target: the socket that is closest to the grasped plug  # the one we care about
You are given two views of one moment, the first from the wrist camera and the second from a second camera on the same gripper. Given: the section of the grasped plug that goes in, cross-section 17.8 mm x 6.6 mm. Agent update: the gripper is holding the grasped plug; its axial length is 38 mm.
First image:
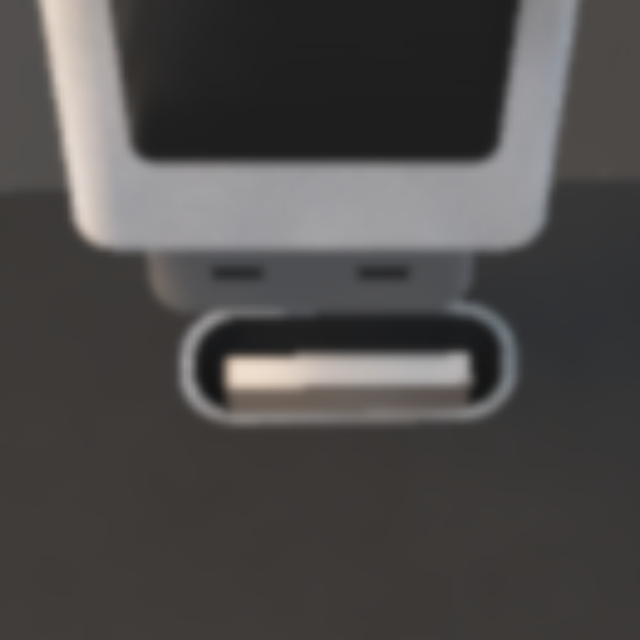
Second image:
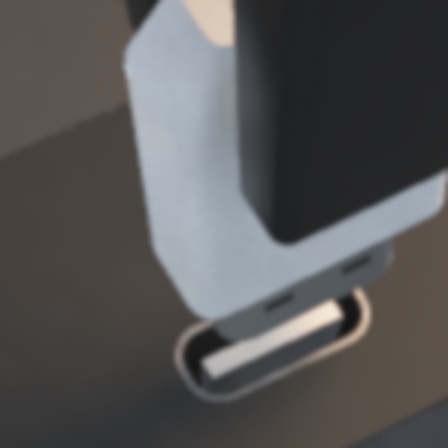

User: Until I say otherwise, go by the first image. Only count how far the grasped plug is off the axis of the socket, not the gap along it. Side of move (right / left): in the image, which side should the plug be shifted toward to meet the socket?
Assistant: Right
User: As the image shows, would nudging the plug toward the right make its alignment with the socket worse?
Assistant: No
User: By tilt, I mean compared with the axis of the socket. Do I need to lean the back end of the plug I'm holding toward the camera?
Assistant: No.
